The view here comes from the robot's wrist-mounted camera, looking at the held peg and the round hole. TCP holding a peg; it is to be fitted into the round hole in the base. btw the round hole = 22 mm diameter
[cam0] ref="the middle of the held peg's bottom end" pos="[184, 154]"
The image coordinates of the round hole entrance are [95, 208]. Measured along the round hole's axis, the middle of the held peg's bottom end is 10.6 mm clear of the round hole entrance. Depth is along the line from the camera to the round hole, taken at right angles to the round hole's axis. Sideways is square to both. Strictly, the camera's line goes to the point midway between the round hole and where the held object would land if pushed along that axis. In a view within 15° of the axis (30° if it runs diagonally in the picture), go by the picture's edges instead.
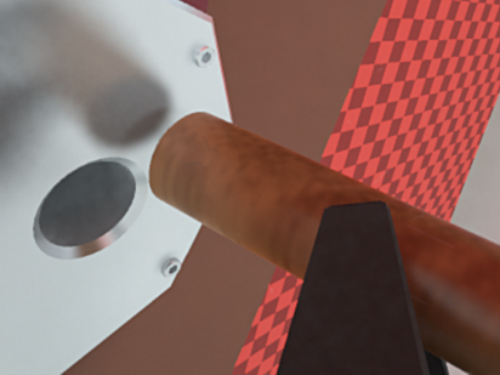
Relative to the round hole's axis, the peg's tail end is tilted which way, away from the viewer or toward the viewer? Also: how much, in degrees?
Away, 4°
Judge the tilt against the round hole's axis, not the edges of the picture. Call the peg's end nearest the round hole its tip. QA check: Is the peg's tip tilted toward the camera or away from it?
The tip is tilted 4° toward the camera.
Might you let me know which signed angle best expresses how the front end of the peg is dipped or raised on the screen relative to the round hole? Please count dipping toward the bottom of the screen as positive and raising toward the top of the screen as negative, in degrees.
+9°
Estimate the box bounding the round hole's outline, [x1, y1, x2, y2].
[43, 165, 140, 251]
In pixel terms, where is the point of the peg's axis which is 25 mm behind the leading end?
[271, 199]
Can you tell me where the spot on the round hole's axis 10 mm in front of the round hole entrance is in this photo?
[118, 231]
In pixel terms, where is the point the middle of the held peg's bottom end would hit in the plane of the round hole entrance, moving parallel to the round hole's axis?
[157, 134]
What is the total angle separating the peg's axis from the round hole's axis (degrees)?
9°
